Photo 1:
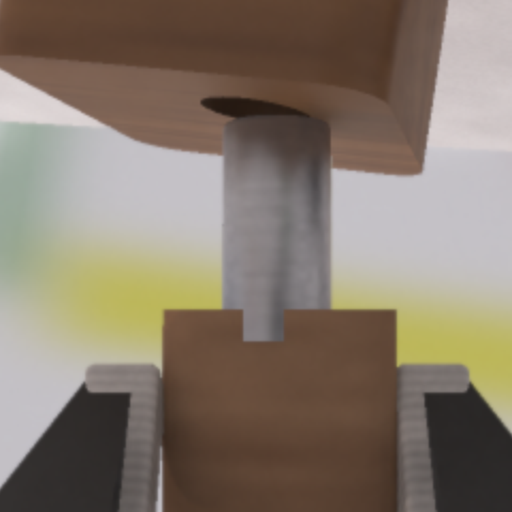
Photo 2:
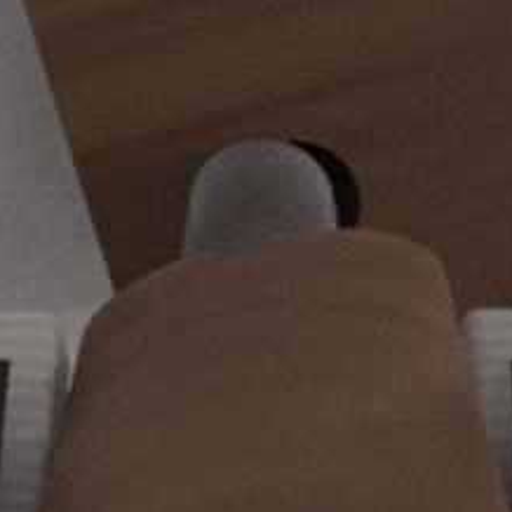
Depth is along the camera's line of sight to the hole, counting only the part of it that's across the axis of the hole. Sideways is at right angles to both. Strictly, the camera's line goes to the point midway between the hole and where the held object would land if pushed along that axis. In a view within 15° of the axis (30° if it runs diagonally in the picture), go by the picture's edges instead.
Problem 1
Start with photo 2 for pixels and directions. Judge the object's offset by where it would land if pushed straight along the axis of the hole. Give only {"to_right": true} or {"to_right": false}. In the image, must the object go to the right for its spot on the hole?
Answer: {"to_right": true}

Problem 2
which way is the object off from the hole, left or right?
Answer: left

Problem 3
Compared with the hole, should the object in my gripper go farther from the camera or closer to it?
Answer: It should go farther from the camera.

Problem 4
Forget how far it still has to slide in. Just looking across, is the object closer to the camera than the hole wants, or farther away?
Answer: closer

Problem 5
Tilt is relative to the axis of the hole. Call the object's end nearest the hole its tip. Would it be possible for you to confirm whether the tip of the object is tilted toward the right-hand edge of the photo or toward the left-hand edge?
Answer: It is tilted toward the right-hand edge.

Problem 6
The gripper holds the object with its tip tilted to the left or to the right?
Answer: The tip is tilted to the right.

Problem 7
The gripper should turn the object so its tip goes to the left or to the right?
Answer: So the tip goes to the left.
